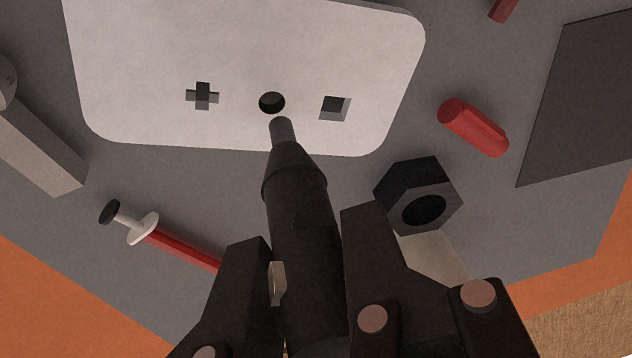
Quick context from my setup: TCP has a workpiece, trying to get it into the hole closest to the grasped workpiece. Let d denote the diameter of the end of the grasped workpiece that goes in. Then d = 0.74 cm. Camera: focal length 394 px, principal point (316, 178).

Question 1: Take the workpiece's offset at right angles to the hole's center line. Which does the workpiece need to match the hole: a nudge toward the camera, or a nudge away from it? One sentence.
It needs a nudge toward the camera.
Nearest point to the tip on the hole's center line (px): (274, 113)
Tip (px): (280, 125)
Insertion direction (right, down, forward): [-0.19, -0.69, 0.70]
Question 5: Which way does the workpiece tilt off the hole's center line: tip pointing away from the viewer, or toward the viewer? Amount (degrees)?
Toward, 1 degree
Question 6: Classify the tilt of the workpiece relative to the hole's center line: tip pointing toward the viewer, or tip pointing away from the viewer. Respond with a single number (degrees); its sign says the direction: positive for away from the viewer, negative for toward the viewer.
-1
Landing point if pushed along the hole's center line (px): (278, 114)
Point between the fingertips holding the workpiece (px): (312, 246)
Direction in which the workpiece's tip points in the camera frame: [-0.20, -0.70, 0.69]
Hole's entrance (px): (271, 103)
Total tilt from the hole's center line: 1 degree
